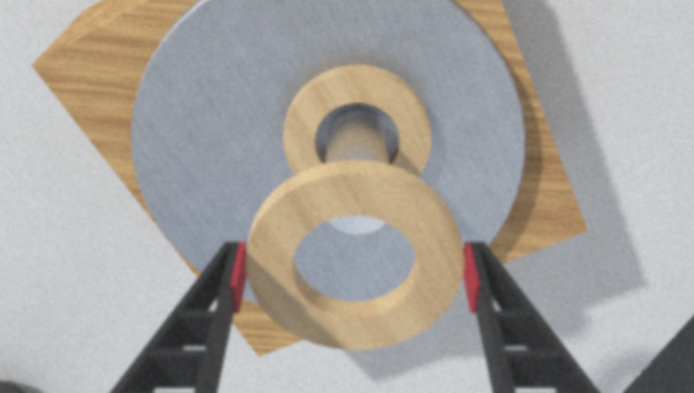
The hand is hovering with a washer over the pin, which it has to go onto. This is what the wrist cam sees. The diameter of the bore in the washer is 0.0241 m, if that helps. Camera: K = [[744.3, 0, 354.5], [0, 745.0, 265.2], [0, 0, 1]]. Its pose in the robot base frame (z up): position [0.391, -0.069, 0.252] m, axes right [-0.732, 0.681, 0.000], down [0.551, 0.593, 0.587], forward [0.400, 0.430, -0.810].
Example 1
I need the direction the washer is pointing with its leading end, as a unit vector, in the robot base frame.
[0.00, 0.00, -1.00]
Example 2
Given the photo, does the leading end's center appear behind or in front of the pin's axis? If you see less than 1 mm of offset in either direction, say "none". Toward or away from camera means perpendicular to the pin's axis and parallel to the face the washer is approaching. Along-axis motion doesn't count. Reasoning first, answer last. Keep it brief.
Leading end at [354, 253], pin at [357, 205]
Gap along the axis ≈ 35.7 mm
Pushed straight on, it lands at [354, 166]
Its miss has a component of 39.5 px toward the viewer
Scale that way ≈ 3.65 px/mm
Offset = 39.5 / 3.65 = 10.8 mm
Answer: In front
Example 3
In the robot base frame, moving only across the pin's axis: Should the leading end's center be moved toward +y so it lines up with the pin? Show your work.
Move to the right ≈ 0.6 mm, along [-0.73, 0.68, 0.00]
Move away from the viewer ≈ 10.8 mm, along [0.68, 0.73, 0.00]
y: 0.6 × 0.68 + 10.8 × 0.73 = 8.3 mm
Answer: Yes
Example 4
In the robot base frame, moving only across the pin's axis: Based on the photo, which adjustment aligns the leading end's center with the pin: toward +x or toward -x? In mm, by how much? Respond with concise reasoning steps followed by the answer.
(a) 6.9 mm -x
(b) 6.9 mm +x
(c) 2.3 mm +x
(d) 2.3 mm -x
Move to the right ≈ 0.6 mm, along [-0.73, 0.68, 0.00]
Move away from the viewer ≈ 10.8 mm, along [0.68, 0.73, 0.00]
x: 0.6 × -0.73 + 10.8 × 0.68 = 6.9 mm
Answer: b
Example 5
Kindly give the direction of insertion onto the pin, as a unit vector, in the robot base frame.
[0.00, 0.00, -1.00]
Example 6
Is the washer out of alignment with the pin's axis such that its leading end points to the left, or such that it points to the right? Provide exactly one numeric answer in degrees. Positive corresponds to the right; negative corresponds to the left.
0
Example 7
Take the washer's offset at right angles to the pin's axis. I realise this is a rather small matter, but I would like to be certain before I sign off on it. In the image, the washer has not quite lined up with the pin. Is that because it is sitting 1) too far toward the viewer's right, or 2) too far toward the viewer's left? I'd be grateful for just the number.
2
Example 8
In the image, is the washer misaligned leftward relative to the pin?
Yes
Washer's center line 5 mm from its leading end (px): [354, 268]
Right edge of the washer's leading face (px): [460, 253]
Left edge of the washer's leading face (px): [249, 254]
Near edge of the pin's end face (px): [357, 175]
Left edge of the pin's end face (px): [323, 205]
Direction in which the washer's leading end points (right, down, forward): [0.00, -0.59, 0.81]
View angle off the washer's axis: 35°
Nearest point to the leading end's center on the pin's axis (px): [358, 297]
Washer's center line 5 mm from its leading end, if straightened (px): [354, 268]
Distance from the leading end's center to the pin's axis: 10.8 mm
